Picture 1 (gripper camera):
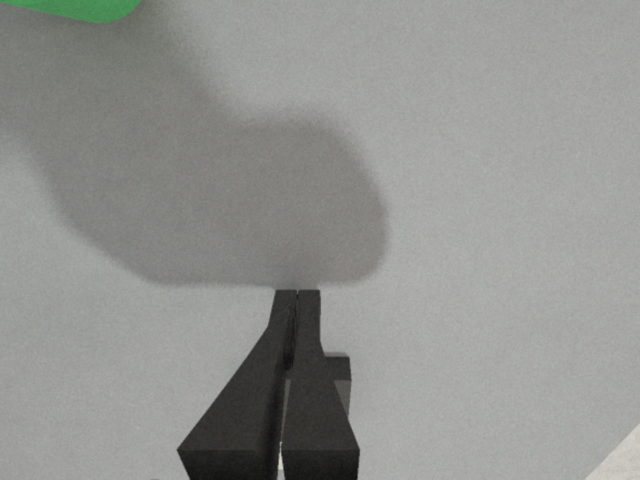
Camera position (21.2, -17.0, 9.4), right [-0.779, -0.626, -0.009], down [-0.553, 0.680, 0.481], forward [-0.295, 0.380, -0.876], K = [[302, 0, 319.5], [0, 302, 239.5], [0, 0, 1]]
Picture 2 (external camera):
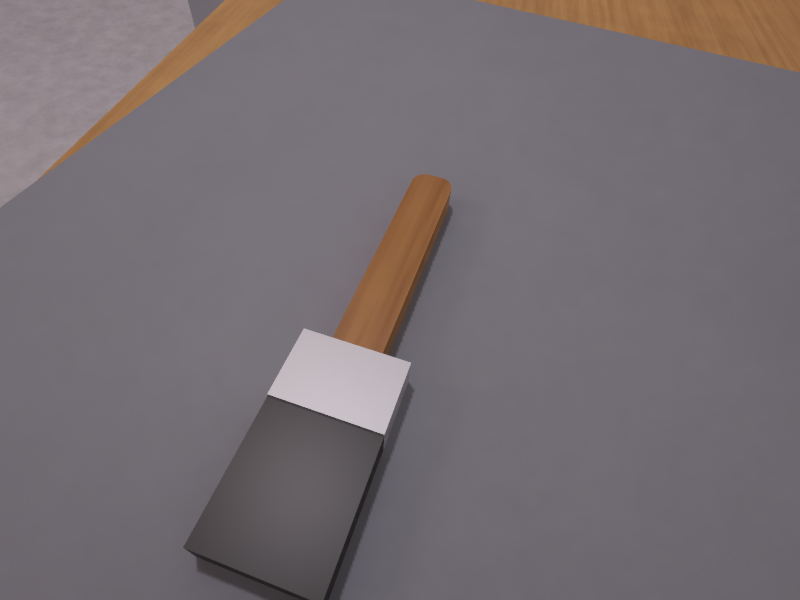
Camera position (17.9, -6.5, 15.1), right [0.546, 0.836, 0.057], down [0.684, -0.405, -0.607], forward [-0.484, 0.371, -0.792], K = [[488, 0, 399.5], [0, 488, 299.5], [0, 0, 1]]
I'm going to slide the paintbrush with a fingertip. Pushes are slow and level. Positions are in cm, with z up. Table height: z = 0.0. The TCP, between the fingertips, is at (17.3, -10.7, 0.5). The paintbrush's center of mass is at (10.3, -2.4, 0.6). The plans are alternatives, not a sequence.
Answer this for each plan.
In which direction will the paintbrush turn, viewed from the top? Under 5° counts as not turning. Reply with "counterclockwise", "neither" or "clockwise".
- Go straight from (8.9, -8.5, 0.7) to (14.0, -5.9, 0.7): counterclockwise
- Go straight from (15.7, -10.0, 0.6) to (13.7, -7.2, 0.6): neither
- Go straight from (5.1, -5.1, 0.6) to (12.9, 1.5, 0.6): clockwise
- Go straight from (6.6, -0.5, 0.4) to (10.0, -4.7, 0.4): counterclockwise
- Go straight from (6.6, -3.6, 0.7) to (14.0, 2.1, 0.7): clockwise
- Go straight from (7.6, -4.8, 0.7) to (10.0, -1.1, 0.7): clockwise
